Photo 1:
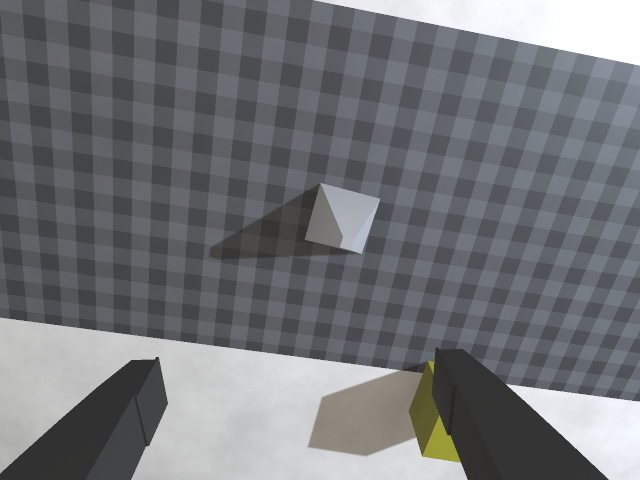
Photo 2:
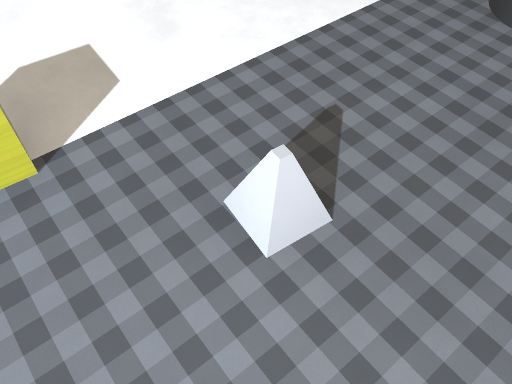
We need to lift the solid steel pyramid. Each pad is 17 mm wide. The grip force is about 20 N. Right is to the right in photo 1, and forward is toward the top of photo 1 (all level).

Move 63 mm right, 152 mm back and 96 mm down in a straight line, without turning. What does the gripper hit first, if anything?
Nothing
